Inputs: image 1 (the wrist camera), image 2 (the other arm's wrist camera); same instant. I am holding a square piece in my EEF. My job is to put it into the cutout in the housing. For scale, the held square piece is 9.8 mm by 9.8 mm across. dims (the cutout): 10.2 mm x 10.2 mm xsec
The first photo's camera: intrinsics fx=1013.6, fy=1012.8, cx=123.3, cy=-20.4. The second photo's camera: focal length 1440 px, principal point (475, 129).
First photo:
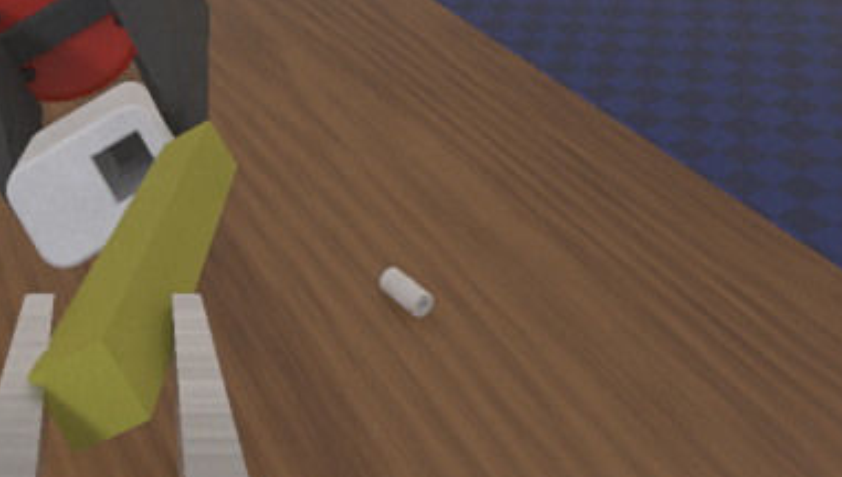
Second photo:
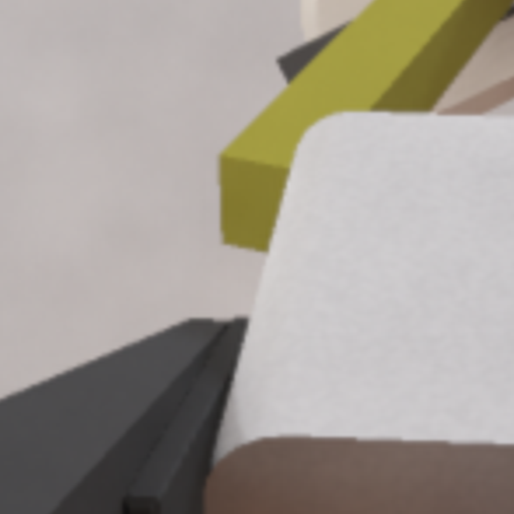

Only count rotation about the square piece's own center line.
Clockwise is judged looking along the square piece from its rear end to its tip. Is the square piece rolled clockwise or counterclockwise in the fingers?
counterclockwise
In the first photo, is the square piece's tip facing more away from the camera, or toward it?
away
